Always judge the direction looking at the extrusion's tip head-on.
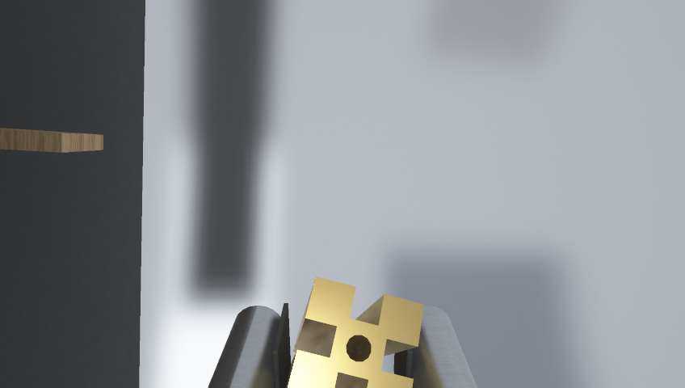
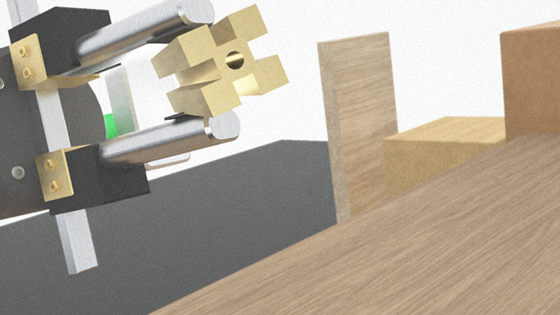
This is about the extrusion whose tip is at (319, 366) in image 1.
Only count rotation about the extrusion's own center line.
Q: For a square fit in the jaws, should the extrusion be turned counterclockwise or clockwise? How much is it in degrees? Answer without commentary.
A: Clockwise, 13 degrees
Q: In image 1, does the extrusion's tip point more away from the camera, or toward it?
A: Away
